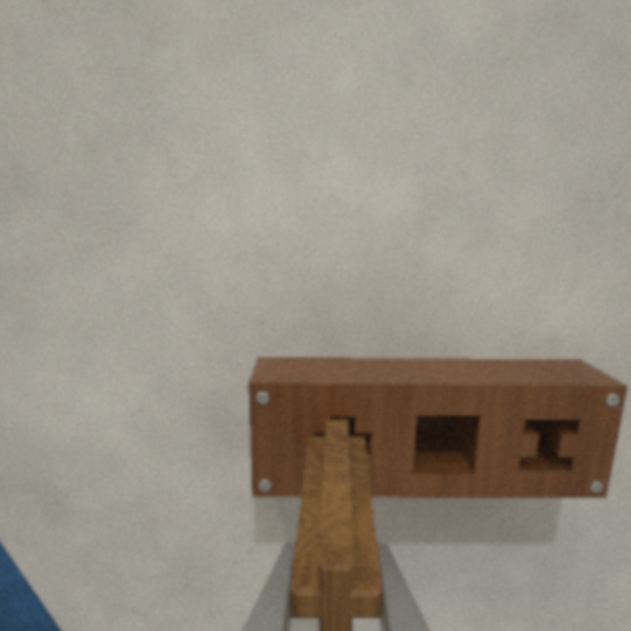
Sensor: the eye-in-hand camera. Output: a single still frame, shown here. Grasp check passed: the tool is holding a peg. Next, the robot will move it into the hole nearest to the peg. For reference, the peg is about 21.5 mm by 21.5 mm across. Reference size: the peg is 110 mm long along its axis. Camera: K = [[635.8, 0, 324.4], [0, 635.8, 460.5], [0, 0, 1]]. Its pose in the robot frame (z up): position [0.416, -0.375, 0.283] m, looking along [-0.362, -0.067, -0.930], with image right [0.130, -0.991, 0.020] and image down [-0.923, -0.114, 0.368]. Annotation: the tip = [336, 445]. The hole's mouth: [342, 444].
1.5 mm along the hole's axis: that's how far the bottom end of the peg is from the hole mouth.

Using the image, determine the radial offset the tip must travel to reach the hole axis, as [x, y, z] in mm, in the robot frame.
[0.2, -2.2, 0.0]

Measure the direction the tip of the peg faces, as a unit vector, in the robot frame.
[0.00, -0.04, -1.00]

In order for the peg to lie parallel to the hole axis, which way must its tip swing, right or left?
Left

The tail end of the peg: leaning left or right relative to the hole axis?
Left

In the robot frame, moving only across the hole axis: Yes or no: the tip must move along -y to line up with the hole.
Yes
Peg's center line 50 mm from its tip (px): [336, 499]
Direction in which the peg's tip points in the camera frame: [0.02, -0.36, 0.93]
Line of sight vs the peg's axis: 20°
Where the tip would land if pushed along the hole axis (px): [336, 444]
